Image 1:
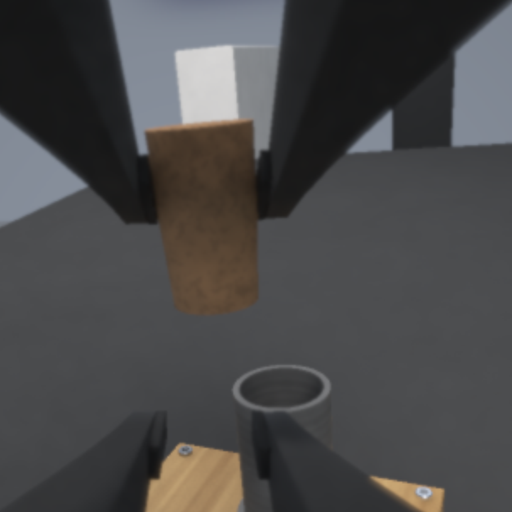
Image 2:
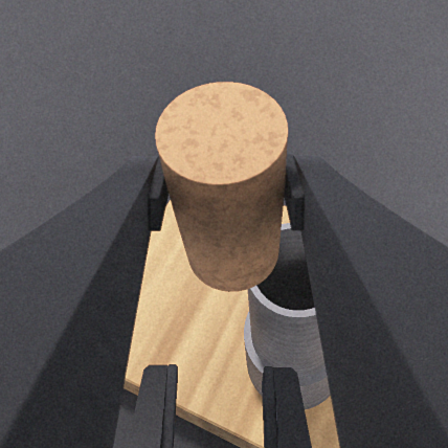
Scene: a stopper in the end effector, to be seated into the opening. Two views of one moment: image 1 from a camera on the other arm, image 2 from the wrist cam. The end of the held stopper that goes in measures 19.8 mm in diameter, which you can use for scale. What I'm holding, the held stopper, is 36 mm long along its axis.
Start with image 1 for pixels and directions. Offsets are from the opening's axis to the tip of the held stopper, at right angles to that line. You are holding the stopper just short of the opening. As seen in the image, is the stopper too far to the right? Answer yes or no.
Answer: No

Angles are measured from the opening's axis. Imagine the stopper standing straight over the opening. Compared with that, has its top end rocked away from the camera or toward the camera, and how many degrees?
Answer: Away from the camera, 2.3 degrees.

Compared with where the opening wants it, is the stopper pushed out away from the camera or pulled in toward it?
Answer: Pulled in

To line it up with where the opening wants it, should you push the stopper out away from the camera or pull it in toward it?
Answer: Push out
